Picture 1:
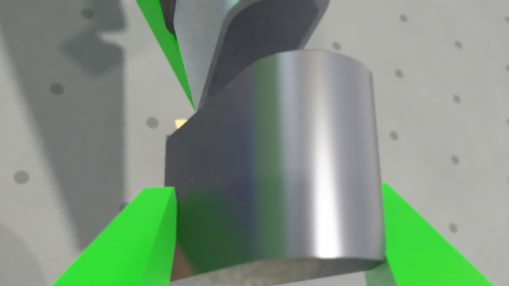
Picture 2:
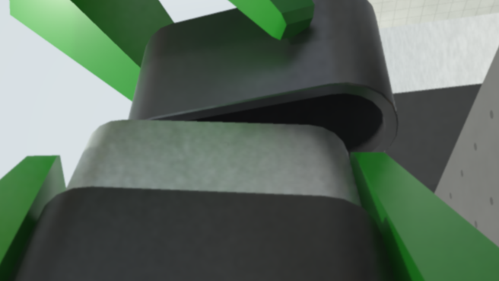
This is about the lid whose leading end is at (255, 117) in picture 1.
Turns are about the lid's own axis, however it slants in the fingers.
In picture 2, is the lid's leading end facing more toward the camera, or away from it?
toward
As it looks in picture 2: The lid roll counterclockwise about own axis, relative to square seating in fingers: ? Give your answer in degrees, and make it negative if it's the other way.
31.7
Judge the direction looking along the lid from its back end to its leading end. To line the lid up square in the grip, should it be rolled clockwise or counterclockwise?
counterclockwise
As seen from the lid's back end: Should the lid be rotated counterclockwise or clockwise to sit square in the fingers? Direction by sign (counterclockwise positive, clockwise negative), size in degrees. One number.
31.7
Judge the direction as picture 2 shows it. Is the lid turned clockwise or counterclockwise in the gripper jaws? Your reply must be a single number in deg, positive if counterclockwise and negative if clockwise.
31.7
